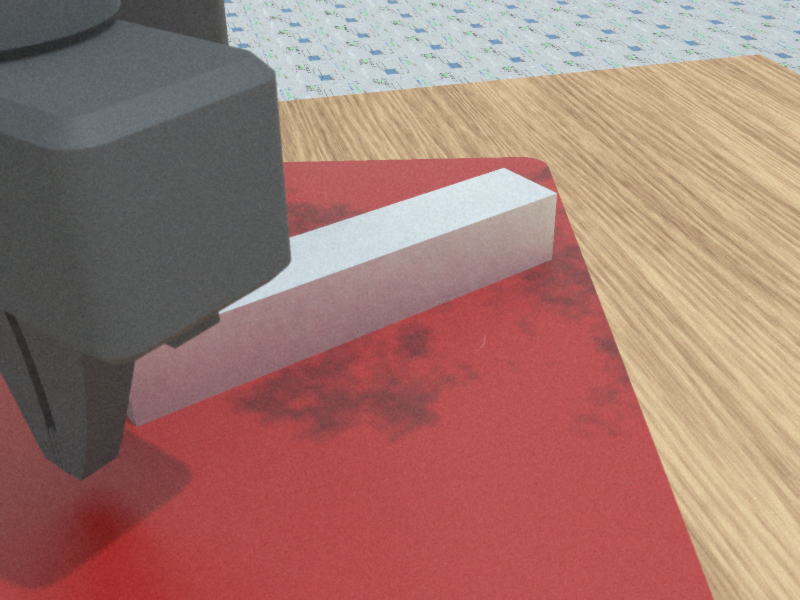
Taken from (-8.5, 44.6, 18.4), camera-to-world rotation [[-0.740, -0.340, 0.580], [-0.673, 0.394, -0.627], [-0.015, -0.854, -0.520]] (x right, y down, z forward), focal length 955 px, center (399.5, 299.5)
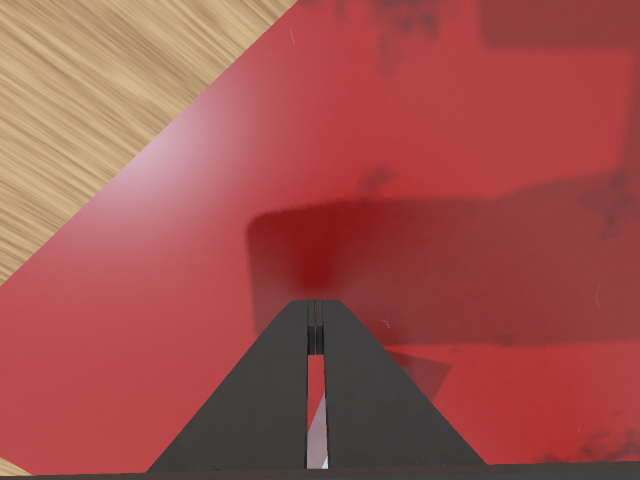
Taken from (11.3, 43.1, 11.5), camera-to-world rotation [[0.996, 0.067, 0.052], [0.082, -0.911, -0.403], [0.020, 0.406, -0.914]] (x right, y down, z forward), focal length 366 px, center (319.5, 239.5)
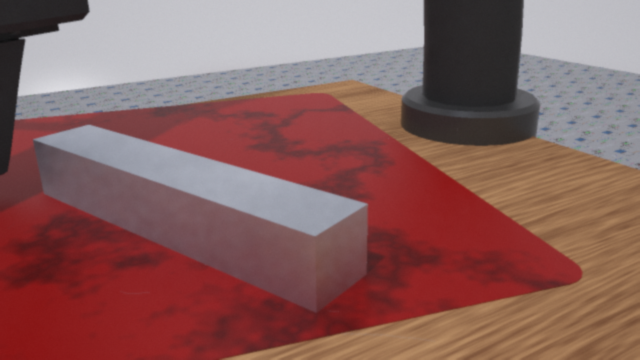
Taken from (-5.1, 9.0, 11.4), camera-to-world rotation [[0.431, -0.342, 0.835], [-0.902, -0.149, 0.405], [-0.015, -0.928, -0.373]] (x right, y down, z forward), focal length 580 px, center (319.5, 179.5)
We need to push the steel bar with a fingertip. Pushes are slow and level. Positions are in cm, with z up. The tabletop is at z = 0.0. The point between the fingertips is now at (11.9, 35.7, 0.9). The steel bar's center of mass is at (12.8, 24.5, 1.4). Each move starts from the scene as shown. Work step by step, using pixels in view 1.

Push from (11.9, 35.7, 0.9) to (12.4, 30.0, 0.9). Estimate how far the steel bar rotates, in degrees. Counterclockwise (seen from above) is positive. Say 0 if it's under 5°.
Center of mass: (345, 279)
Path: (82, 460) to (231, 363)
Looking along the push, its line passes 0.1 cm left of the center of mass.
That leaves almost no lever to turn it.
Answer: 0

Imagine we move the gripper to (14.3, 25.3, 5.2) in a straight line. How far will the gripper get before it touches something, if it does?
Path of the gripper's tip: (82, 460) to (291, 176)
Height above the table: 0.9 cm to 5.2 cm
After 2.1 cm, a finger hits the steel bar at (120, 349).
Answer: About 2.1 cm
